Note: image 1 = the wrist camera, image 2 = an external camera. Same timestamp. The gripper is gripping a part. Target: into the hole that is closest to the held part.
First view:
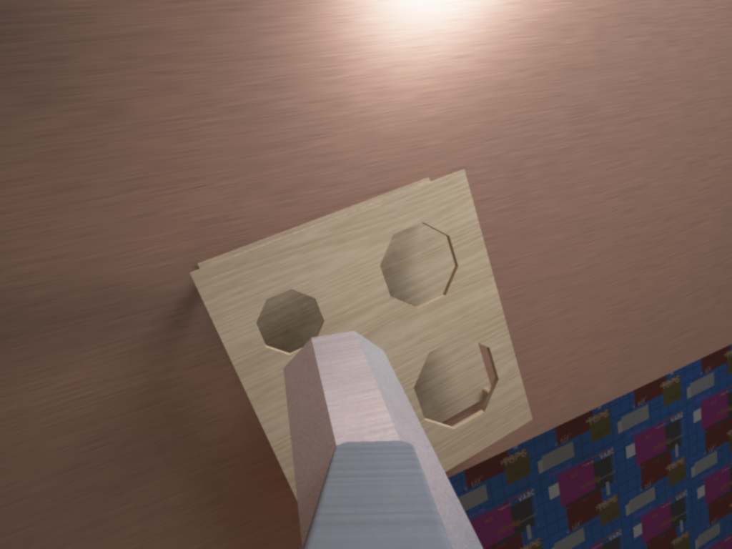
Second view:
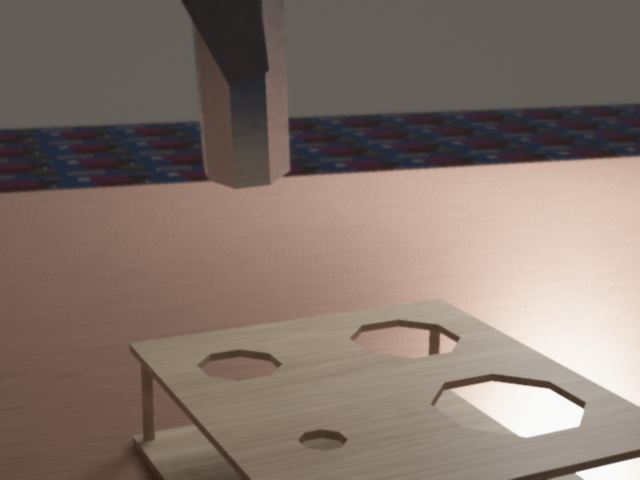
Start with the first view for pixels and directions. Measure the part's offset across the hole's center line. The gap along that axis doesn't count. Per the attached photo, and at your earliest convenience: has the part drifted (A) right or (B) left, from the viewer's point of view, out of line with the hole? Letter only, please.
A
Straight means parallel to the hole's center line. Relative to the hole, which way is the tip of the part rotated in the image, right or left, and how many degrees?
Right, 3 degrees
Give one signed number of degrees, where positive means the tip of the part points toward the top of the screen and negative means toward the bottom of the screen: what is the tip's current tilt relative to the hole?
17
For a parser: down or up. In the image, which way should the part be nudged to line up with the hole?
down
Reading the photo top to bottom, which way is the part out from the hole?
Toward the top
